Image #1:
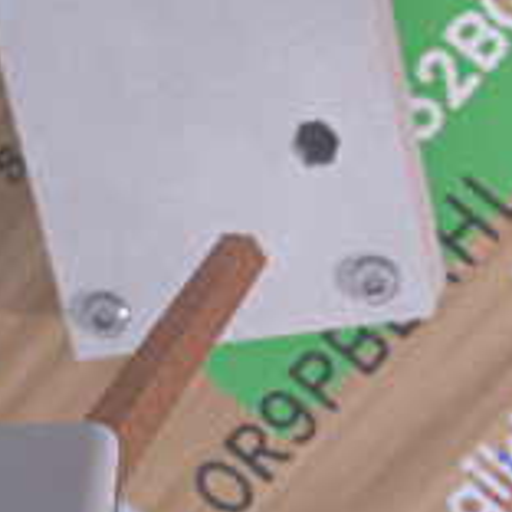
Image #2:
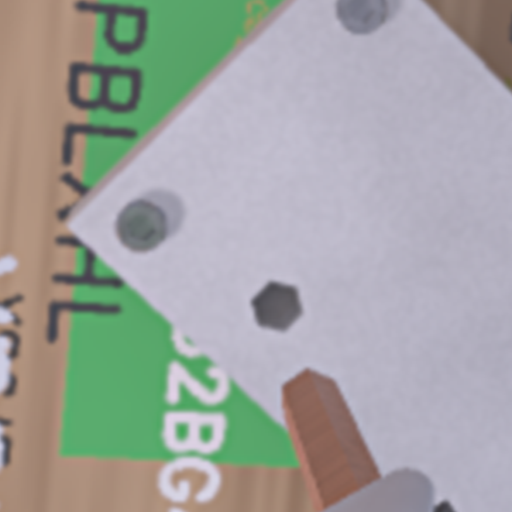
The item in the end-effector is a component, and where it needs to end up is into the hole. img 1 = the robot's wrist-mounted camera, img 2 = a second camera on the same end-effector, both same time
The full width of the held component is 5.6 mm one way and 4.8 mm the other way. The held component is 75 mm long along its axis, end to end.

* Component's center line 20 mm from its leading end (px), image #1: [183, 338]
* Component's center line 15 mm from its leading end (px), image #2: [326, 441]
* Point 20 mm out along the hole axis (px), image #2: [292, 344]
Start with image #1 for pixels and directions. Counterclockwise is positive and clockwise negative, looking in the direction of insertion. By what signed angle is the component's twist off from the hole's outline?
-11.3°
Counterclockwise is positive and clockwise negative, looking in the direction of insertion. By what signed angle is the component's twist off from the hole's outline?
-11.3°
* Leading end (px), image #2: [309, 397]
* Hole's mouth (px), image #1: [314, 143]
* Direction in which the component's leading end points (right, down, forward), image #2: [-0.22, -0.13, 0.97]
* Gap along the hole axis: 40 mm
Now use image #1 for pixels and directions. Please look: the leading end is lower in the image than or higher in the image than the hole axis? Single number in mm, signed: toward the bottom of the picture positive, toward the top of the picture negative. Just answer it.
0
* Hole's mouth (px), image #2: [277, 306]
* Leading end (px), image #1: [239, 257]
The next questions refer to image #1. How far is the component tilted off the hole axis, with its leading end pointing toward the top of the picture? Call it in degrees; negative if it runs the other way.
-0.2
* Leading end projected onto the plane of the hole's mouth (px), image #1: [319, 140]
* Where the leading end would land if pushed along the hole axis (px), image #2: [275, 312]
